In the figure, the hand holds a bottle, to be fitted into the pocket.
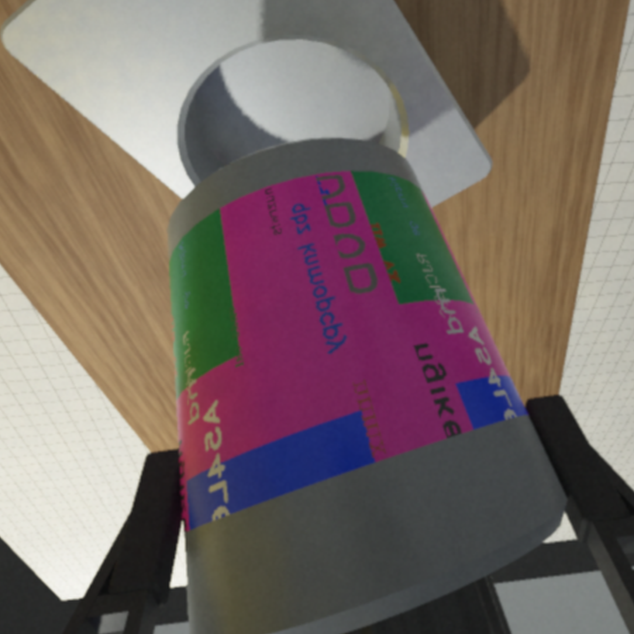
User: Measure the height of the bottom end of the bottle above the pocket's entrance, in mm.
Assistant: 32 mm
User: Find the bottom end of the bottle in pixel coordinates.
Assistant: x=296, y=212
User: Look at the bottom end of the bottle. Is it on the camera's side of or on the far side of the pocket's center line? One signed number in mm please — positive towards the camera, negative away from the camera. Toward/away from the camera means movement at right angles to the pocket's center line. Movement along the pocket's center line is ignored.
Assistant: 0
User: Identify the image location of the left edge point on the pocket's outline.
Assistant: x=184, y=150
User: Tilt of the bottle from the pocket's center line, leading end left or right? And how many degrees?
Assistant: left, 11°
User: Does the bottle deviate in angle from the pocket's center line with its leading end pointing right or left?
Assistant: left
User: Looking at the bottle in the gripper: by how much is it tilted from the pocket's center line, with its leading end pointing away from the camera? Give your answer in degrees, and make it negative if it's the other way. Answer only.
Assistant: -20
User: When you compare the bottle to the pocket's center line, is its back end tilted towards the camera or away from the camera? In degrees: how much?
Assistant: away, 20°
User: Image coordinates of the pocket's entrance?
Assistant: x=295, y=146
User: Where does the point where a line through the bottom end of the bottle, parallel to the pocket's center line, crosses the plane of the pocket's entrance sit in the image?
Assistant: x=294, y=146
